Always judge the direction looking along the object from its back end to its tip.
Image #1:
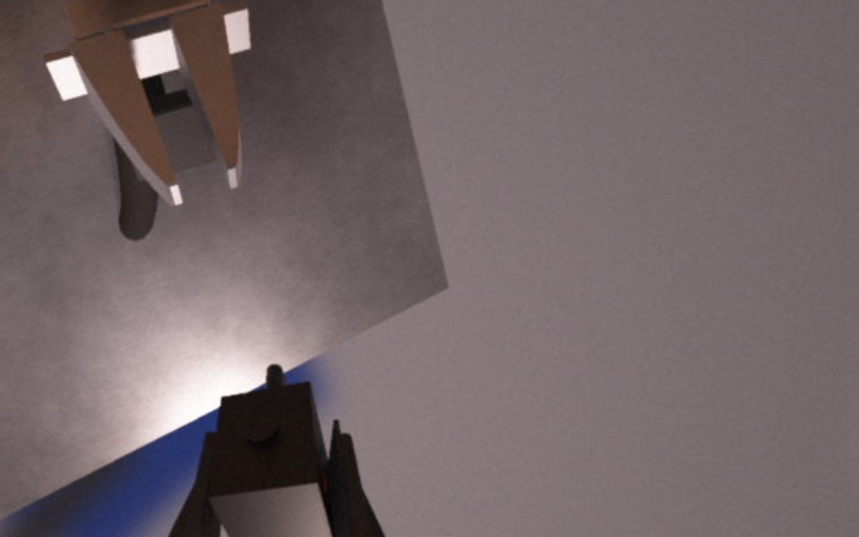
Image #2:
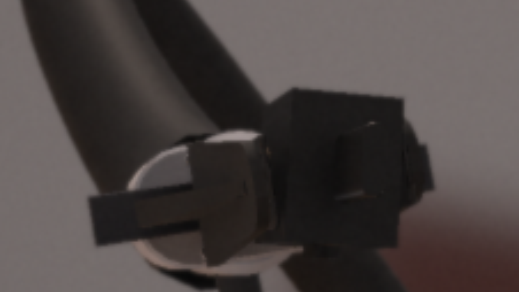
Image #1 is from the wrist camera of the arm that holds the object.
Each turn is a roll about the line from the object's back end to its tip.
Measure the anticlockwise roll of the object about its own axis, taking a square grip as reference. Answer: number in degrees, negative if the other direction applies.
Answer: 13
